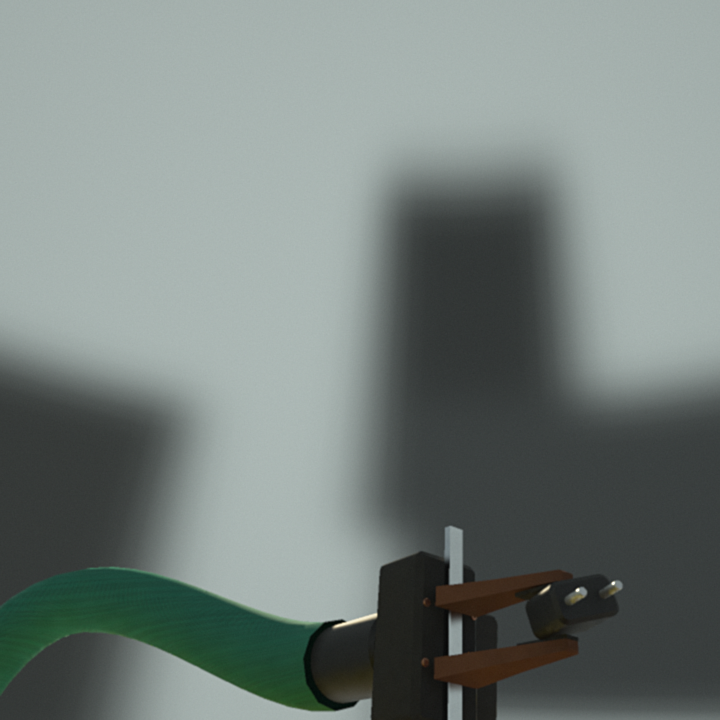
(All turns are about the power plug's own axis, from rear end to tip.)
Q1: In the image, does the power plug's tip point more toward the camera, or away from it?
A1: toward
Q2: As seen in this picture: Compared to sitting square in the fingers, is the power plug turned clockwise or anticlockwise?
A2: anticlockwise
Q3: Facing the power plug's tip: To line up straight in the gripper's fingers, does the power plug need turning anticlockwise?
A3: no
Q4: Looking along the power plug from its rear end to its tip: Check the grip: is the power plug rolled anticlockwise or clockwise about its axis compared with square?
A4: clockwise
